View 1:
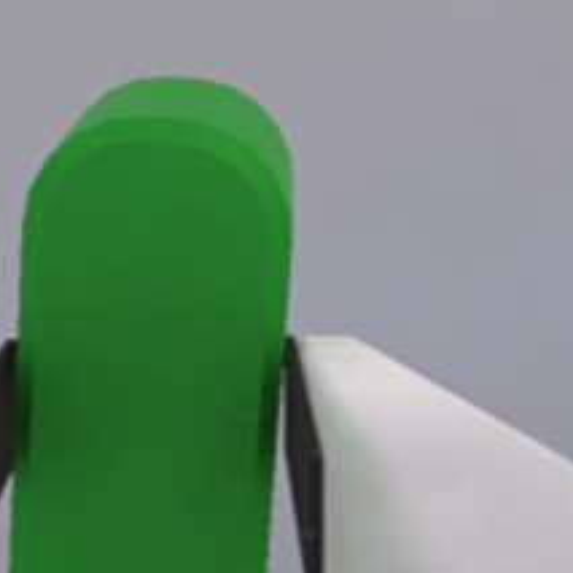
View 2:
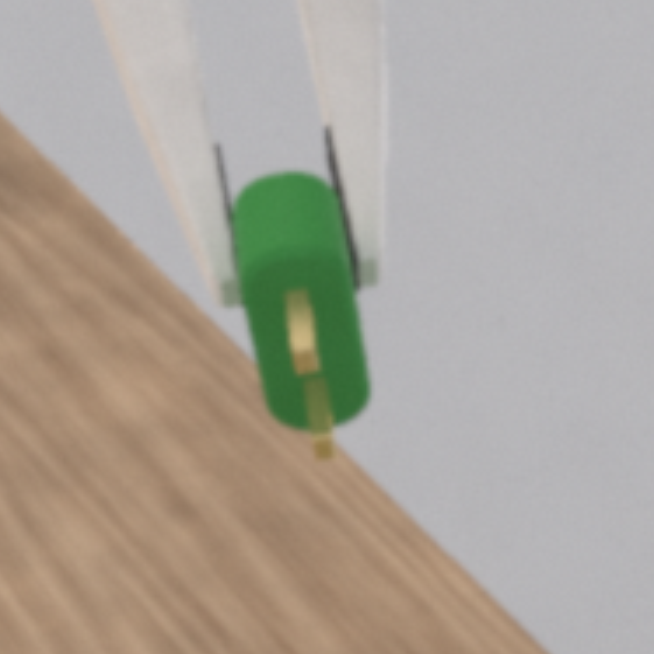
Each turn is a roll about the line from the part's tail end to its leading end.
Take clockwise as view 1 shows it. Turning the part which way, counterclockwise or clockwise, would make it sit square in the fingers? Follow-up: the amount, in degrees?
counterclockwise, 4°

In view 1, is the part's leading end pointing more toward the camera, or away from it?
away

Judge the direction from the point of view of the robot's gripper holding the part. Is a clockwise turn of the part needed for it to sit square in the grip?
no

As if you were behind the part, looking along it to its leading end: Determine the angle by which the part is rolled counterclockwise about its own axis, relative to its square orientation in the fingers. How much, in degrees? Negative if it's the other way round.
-4
